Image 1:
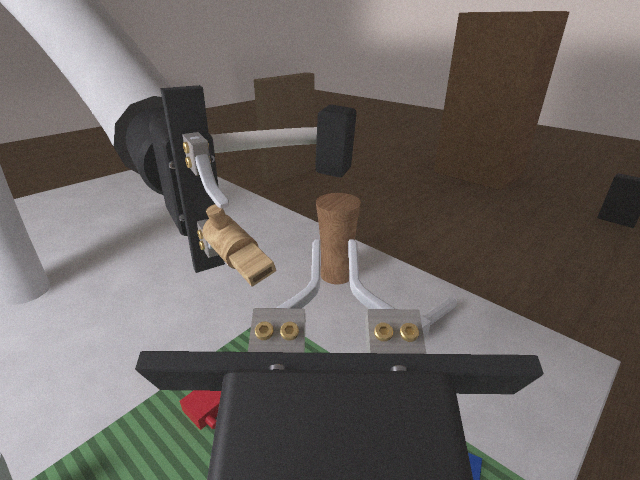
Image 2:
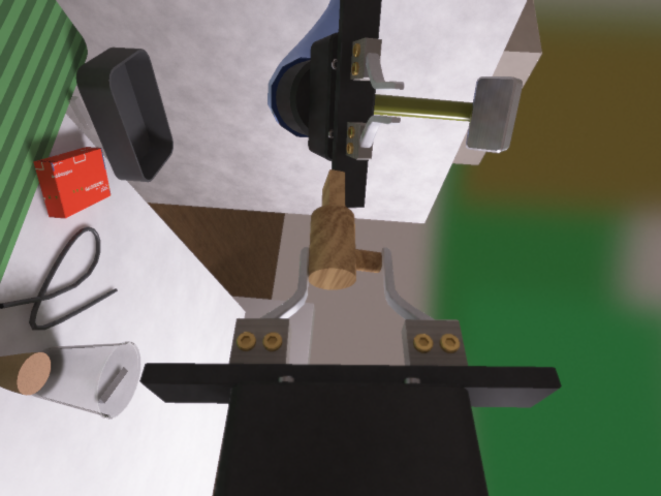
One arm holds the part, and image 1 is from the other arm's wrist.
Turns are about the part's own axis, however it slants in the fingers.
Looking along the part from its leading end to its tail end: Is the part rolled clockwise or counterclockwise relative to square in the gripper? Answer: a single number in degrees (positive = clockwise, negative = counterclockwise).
-14
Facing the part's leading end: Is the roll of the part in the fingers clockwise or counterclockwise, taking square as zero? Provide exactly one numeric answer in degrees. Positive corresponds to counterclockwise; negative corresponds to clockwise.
14
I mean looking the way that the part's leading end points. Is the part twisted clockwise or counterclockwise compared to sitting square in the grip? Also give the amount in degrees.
clockwise, 14 degrees
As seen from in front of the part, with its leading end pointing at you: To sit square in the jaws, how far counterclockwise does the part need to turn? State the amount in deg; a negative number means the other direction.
-14
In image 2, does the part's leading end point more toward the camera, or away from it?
away
